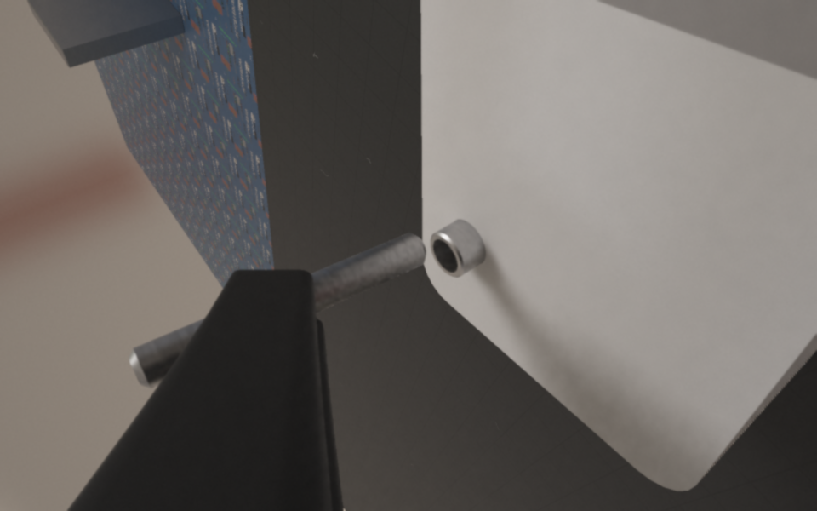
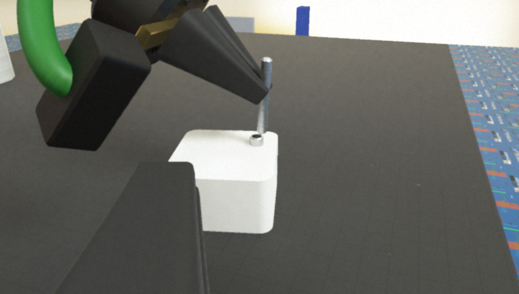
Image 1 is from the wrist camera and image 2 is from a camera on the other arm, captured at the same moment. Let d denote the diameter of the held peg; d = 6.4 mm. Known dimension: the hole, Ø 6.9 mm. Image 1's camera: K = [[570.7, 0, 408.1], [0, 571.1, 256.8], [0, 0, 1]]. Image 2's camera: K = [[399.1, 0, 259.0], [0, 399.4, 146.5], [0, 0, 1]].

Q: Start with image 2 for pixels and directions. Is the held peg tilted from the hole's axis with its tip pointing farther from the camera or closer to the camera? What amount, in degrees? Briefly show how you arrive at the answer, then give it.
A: Tip at (261, 132)
30 mm back along its center line: (264, 89)
If it were straight, that would be at (261, 88)
The difference has a component of 1.1 px closer to the camera
At about 0.48 px/mm, that's 1.1 / 0.48 = 2.3 mm
Its rear end leans asin(2.3 / 30) = 4° that way, so its tip points farther from the camera
Final answer: farther, 4°
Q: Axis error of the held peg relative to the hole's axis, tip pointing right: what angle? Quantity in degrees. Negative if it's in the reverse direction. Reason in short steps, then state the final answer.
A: Tip at (261, 132)
30 mm back along its center line: (264, 89)
If it were straight, that would be at (261, 88)
The difference has a component of 3.2 px right
At about 1.61 px/mm, that's 3.2 / 1.61 = 2.0 mm
Its rear end leans asin(2.0 / 30) = 4° that way, so its tip points left
Final answer: -4
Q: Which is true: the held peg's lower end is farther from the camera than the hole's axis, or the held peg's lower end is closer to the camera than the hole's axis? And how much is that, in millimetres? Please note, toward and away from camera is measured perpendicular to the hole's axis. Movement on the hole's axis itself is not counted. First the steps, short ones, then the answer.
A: Image 2: tip at (261, 132), hole at (256, 136)
Image 1: tip at (419, 247), hole at (445, 256)
Let g be the gap along the axis, d the offset away from image 2's camera, and s the offset to the right in image 2
s ≈ 3.3 mm
In image 2 it looks 2.1 mm out along the axis: 0.92 g + 0.4 d = 2.1
In image 1 it looks -3.8 mm across the axis (down is positive): 0.66 d - 0.75 s = -3.8
Solving: g = 3.2 mm, d = -2.0 mm
Final answer: closer, 2.0 mm
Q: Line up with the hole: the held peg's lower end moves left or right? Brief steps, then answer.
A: Tip at (261, 132), hole at (256, 136)
Gap along the axis ≈ 3.2 mm
Pushed straight in, it lands at (261, 137)
Its miss has a component of 5.0 px right
Scale that way ≈ 1.51 px/mm
Offset = 5.0 / 1.51 = 3.3 mm
Final answer: left
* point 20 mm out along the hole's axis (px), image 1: (355, 310)
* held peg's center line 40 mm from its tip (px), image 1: (202, 341)
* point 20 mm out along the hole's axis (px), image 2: (256, 107)
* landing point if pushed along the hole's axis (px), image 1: (432, 239)
